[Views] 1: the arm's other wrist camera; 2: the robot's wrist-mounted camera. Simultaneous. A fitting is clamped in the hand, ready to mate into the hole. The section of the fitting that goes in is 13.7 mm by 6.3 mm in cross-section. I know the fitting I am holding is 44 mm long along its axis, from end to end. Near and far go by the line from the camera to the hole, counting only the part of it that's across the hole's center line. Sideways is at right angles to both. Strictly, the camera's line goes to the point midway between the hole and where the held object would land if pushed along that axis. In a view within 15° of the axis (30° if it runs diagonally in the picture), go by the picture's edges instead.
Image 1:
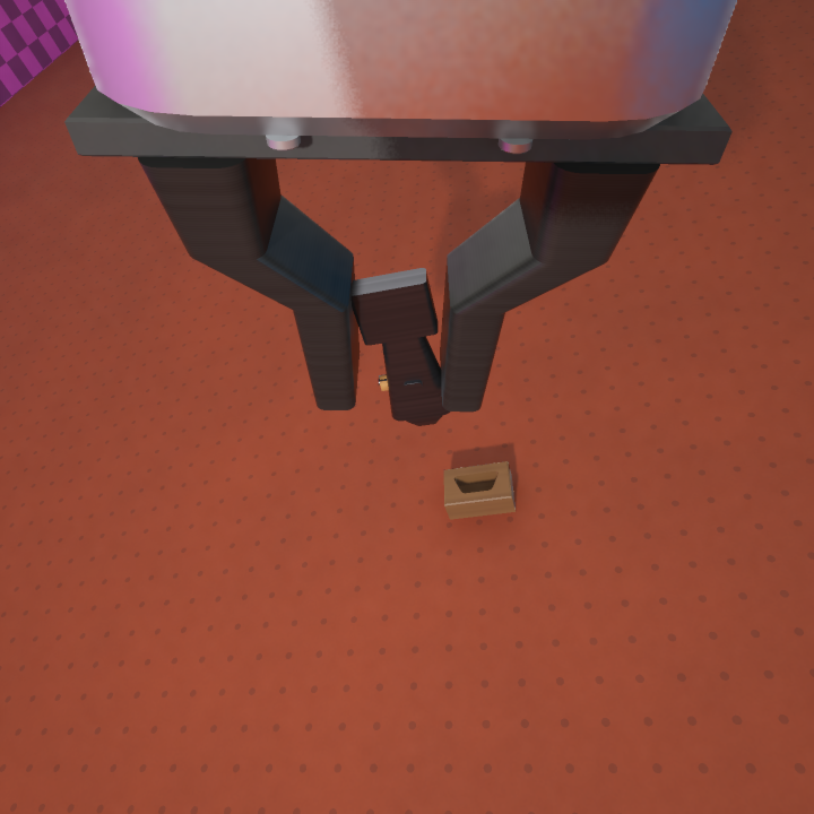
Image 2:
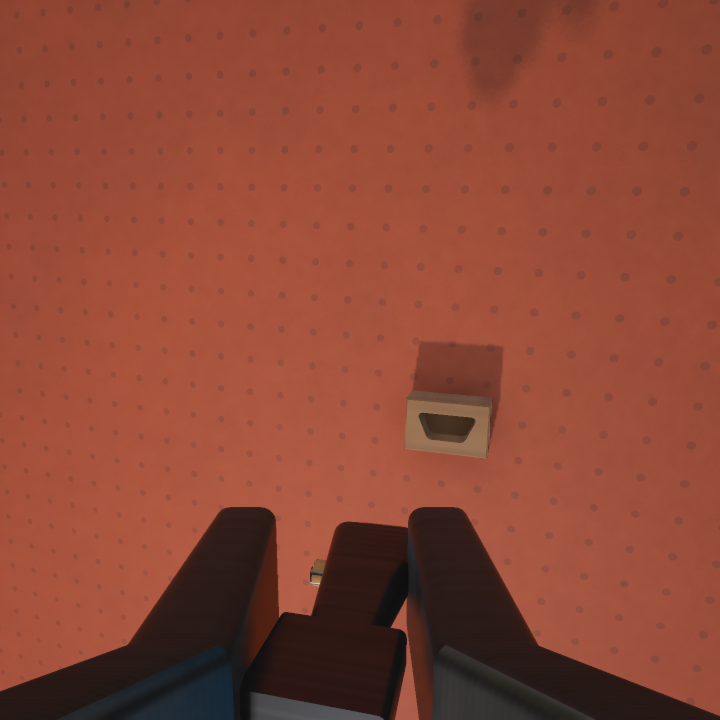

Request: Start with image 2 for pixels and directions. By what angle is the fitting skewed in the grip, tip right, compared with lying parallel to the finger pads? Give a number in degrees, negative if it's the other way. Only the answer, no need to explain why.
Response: 13
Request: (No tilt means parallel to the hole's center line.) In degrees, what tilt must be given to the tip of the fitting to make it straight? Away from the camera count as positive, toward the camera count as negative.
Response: -3°
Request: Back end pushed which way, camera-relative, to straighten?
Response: Away from the camera.
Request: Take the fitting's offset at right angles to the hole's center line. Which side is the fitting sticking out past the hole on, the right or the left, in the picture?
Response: left
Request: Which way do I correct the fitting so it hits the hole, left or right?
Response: right
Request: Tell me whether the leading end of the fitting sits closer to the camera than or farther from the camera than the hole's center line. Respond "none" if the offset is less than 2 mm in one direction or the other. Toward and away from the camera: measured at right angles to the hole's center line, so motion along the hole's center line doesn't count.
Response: Farther
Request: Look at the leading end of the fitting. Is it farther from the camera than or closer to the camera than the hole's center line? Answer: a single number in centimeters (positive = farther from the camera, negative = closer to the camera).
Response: 0.9
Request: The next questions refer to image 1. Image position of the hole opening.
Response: (476, 482)
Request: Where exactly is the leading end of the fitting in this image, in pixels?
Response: (426, 420)
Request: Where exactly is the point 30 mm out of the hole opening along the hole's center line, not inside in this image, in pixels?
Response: (457, 424)
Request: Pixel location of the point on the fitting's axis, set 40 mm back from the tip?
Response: (391, 298)
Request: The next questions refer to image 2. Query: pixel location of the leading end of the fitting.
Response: (384, 533)
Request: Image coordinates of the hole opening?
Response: (446, 428)
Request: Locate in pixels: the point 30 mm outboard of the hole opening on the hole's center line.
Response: (427, 471)
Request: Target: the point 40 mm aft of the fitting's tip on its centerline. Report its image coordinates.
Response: (319, 695)
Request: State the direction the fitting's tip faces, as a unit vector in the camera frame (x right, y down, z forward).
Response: [0.23, -0.14, 0.96]
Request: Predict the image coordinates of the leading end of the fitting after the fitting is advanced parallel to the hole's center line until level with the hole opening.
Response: (422, 455)
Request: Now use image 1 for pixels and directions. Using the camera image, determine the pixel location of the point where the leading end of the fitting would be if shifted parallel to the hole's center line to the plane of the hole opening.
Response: (459, 506)
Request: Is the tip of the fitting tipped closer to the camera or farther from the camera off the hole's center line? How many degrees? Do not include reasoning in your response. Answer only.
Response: Closer, 1 deg
